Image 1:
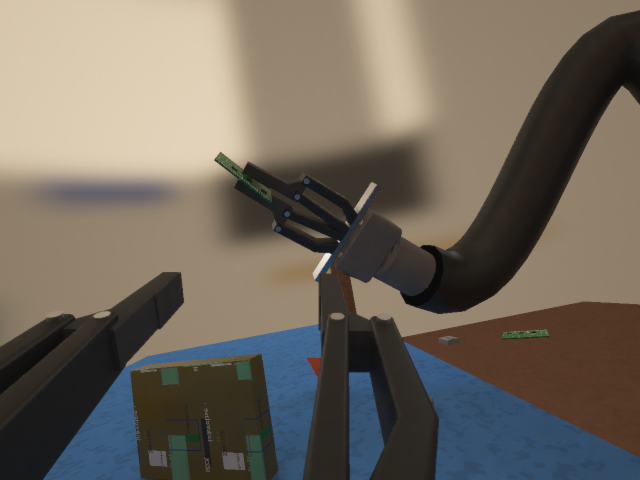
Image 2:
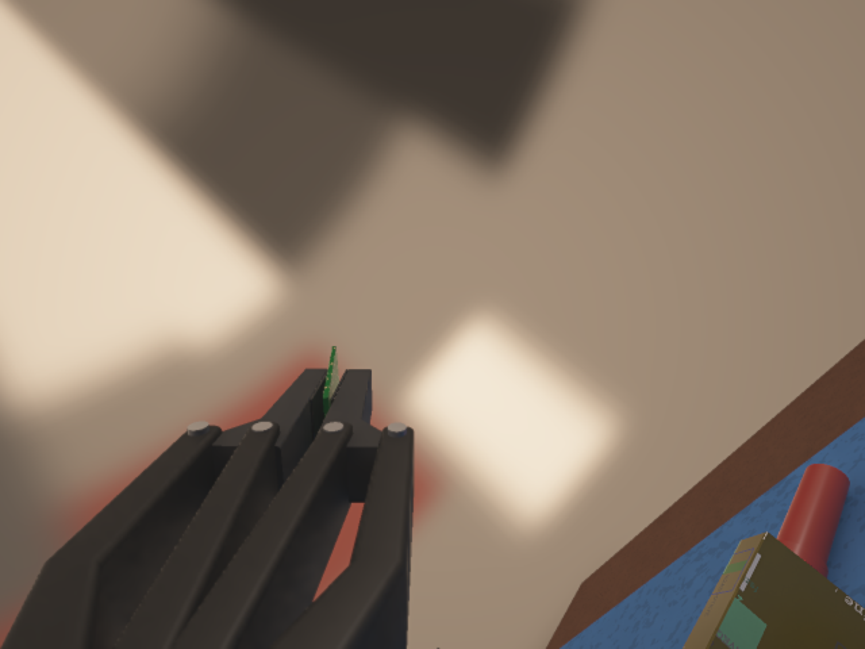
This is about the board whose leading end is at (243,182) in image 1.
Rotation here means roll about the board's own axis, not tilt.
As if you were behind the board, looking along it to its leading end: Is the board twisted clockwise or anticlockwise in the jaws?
Anticlockwise
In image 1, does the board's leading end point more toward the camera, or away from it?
Toward
